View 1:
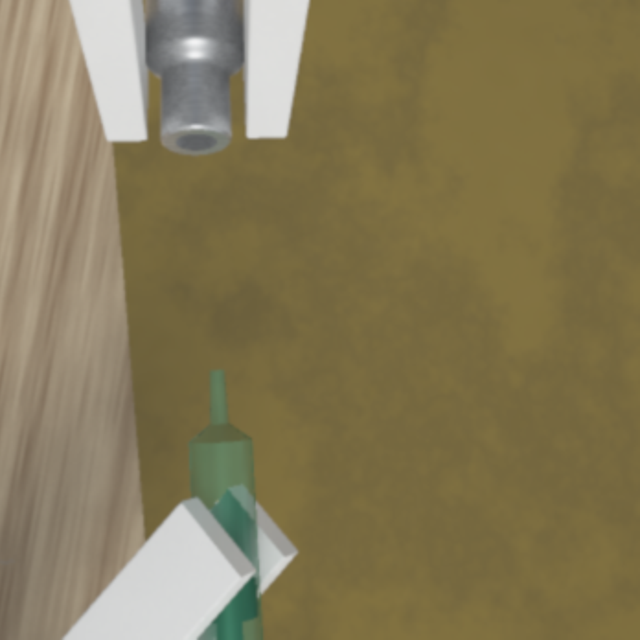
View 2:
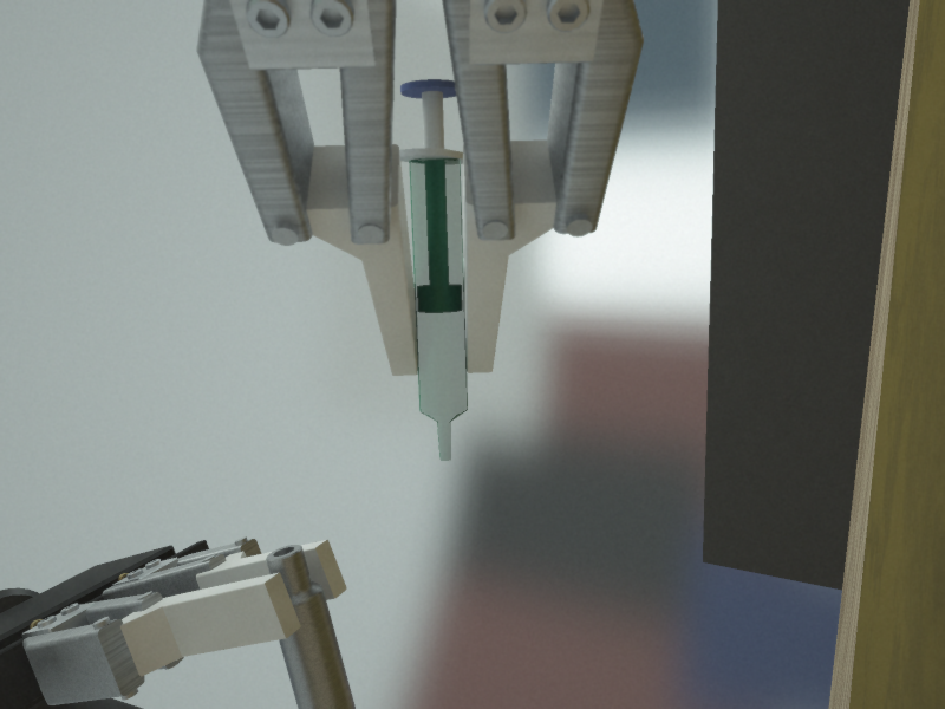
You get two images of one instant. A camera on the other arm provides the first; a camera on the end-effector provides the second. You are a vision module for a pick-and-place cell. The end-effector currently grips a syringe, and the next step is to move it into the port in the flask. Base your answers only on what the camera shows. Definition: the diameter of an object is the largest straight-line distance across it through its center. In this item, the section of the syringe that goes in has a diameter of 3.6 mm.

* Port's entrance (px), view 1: (196, 142)
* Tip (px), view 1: (217, 370)
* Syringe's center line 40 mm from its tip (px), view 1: (228, 595)
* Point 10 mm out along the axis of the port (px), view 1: (197, 204)
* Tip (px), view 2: (445, 459)
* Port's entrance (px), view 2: (283, 551)
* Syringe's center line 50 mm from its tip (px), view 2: (438, 258)
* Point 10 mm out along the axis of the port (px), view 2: (274, 519)
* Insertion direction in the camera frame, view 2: [0.24, 0.97, 0.09]
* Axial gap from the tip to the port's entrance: 21 mm
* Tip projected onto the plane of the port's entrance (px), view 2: (465, 539)
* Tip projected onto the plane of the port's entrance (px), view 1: (214, 262)

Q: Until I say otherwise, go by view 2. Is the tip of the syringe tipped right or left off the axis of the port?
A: Left

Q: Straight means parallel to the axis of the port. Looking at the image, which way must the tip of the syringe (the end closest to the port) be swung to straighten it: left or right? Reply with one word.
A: right

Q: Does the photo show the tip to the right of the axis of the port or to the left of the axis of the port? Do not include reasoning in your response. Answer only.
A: Right

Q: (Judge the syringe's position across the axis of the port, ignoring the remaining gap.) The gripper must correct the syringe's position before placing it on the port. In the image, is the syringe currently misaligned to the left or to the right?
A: To the right

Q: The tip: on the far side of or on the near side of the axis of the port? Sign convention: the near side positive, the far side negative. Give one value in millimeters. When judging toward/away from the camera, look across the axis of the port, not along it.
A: 37

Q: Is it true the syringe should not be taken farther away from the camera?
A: No

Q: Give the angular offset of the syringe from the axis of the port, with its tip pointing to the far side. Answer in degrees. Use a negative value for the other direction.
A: 7

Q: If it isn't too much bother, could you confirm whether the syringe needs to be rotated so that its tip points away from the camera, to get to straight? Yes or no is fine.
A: No

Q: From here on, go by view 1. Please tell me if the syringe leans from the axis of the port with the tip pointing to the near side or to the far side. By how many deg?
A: Near side, 13°

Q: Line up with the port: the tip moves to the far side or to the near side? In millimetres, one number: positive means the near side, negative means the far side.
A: 60

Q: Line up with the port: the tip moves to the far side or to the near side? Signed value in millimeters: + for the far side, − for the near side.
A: -60
